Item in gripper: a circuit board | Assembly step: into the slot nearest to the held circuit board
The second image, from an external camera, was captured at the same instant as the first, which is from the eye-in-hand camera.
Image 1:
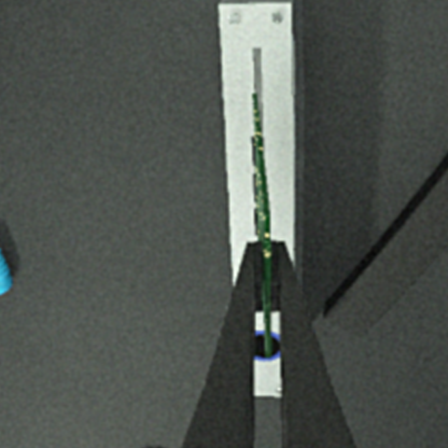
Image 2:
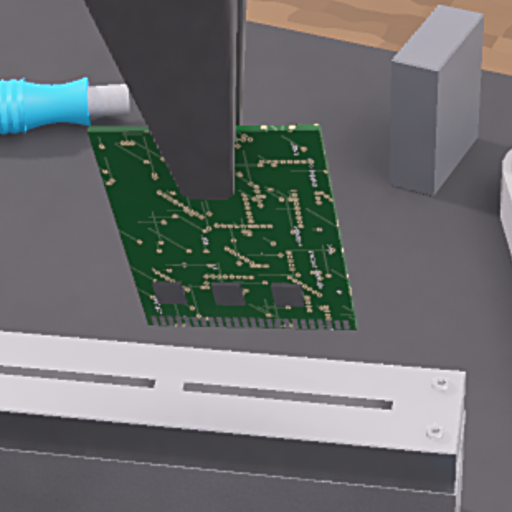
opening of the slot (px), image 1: [259, 113]
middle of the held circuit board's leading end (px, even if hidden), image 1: [256, 158]
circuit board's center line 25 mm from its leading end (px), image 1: [260, 199]
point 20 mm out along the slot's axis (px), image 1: [256, 134]
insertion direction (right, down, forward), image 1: [0.11, -0.36, 0.93]
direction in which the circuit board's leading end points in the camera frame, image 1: [0.01, -0.44, 0.90]
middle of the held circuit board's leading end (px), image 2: [251, 325]
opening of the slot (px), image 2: [286, 395]
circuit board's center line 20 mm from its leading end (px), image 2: [237, 272]
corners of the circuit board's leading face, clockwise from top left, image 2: [151, 320], [355, 325], [354, 330], [150, 326]
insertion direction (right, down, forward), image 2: [0.10, 0.70, 0.71]
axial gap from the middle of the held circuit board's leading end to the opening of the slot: 24.4 mm
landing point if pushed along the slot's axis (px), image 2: [256, 393]
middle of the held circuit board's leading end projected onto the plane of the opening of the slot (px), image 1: [260, 131]
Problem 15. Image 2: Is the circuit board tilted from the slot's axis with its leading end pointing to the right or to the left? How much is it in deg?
6° right
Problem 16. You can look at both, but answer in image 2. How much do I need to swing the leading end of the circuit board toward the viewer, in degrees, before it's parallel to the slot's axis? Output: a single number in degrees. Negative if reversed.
+5
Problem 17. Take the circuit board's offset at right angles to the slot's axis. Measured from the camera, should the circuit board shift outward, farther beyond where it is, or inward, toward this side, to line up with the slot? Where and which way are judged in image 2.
Inward
